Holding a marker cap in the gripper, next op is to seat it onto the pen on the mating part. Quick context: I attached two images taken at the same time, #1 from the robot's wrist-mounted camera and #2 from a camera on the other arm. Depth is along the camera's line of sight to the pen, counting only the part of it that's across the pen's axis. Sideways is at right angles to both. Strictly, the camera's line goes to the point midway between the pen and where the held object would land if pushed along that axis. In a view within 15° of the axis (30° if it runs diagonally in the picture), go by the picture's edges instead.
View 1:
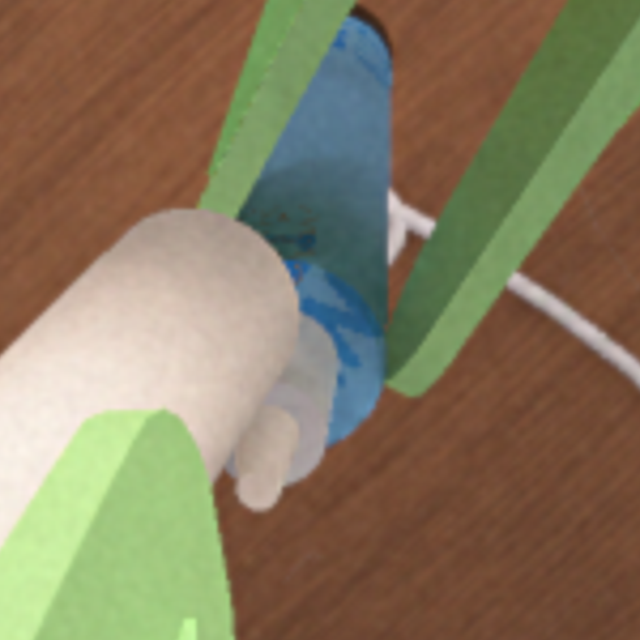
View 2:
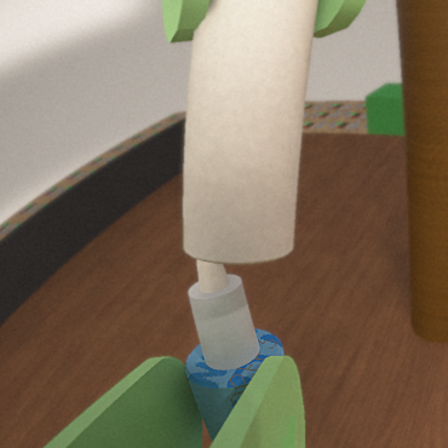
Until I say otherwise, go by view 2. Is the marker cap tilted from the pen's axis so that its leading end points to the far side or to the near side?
near side
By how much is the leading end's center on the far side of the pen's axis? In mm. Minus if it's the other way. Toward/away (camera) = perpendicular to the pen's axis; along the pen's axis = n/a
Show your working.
View 2: leading end at (238, 248), pen at (203, 235)
View 1: leading end at (201, 305), pen at (258, 491)
Let g be the gap along the axis, d the offset away from view 2's camera, and s the offset to the right in view 2
s ≈ 4.0 mm
In view 2 it looks -2.3 mm out along the axis: 0.96 g + 0.27 d - 0.01 s = -2.3
In view 1 it looks -10.3 mm out along the axis: 0.49 g + 0.87 d + 0.08 s = -10.3
Solving: g = 1.3 mm, d = -12.9 mm
Final answer: -12.9
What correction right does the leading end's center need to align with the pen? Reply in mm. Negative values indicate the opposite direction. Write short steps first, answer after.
Leading end at (238, 248), pen at (203, 235)
Gap along the axis ≈ 1.3 mm
Pushed straight on, it lands at (240, 258)
Its miss has a component of 31.3 px right
Scale that way ≈ 7.8 px/mm
Offset = 31.3 / 7.8 = 4.0 mm
Final answer: -4.0
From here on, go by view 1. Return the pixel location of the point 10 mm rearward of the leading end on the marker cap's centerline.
(144, 375)
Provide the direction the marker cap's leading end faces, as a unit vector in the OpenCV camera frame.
[0.10, -0.37, 0.92]
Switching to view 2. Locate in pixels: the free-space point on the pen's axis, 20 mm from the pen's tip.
(179, 92)
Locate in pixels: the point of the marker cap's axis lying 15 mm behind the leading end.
(245, 112)
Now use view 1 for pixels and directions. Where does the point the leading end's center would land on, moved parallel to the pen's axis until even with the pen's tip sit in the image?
(203, 297)
